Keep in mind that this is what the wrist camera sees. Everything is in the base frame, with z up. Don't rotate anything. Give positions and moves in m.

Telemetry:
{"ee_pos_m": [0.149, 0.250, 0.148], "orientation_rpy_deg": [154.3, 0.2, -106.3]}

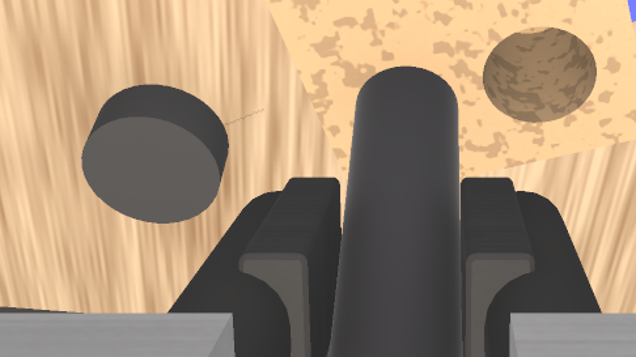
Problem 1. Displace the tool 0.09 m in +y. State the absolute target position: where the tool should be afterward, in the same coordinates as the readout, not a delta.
[0.149, 0.340, 0.148]

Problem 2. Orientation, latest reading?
[154.3, 0.2, -106.3]
